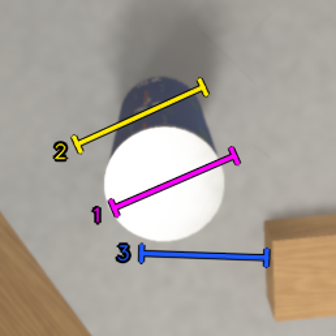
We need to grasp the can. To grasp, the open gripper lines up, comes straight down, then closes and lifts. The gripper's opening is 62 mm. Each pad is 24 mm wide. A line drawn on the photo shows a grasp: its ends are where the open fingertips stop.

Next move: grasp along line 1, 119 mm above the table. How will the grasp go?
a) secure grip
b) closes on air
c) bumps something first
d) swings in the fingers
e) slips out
a
